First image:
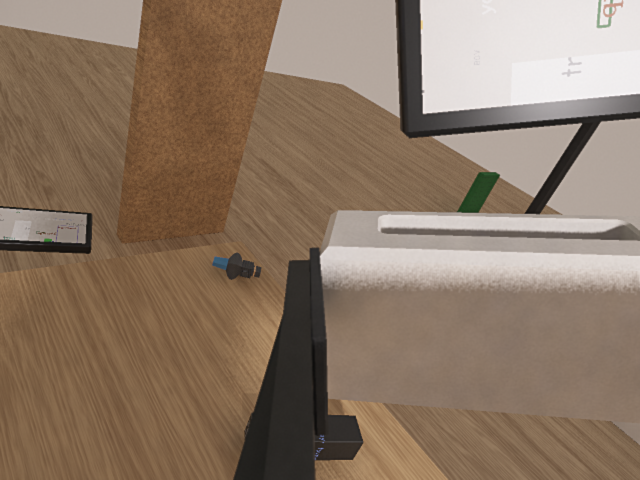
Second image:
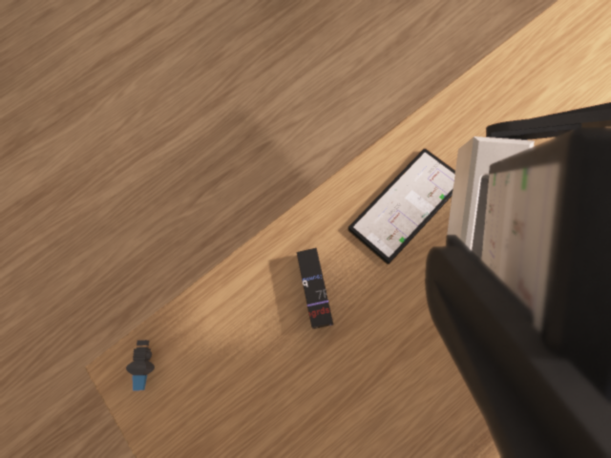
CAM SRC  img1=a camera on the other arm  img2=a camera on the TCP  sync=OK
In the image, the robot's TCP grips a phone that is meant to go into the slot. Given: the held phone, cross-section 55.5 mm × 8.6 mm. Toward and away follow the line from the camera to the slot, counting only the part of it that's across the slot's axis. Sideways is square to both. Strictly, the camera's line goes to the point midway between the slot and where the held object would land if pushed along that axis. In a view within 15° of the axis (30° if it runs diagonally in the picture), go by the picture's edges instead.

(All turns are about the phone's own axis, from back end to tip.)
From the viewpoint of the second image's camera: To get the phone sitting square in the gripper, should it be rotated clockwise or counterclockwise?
counterclockwise
